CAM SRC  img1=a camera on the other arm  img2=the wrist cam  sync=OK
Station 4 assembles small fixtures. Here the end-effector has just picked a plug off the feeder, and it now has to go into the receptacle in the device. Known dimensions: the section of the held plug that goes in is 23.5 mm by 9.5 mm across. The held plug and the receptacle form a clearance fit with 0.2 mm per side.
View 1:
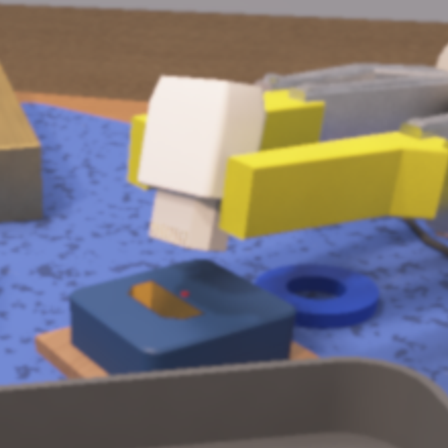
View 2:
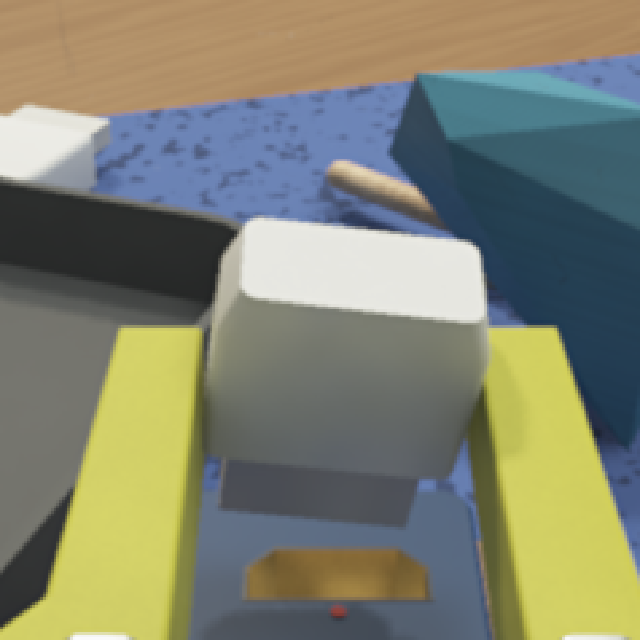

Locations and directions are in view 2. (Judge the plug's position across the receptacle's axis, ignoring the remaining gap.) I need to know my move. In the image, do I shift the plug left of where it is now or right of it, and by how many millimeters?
Right of it, 3.3 mm

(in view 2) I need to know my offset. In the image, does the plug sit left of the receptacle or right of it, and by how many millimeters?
Left of it, 3.3 mm

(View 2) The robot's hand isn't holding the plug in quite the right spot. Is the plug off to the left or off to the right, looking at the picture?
It's off to the left.

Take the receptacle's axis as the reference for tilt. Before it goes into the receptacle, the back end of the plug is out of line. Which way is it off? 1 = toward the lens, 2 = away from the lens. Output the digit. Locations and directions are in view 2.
1

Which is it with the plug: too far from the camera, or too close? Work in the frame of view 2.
Too close to the camera, 3.5 mm.

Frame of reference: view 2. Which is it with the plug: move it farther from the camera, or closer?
Move it farther from the camera, 3.5 mm.

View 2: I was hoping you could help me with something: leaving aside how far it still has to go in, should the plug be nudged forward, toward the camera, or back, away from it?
back

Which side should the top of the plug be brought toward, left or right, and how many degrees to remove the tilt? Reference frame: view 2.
Left, 8°

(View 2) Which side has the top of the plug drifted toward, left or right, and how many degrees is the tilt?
Right, 8°

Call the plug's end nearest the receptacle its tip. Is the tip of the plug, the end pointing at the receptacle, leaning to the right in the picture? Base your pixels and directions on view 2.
No
